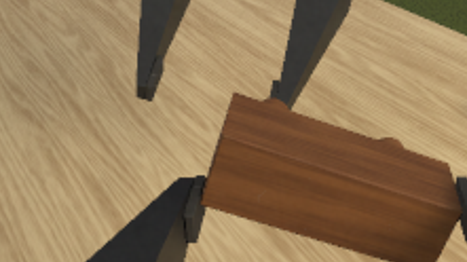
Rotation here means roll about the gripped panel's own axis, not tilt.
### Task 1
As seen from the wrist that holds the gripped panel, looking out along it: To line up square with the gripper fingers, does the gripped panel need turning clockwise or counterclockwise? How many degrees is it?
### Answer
counterclockwise, 20°
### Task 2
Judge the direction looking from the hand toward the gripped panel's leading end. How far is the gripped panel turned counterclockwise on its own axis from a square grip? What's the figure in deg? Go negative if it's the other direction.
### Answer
-20
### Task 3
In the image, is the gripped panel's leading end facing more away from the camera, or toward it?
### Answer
away
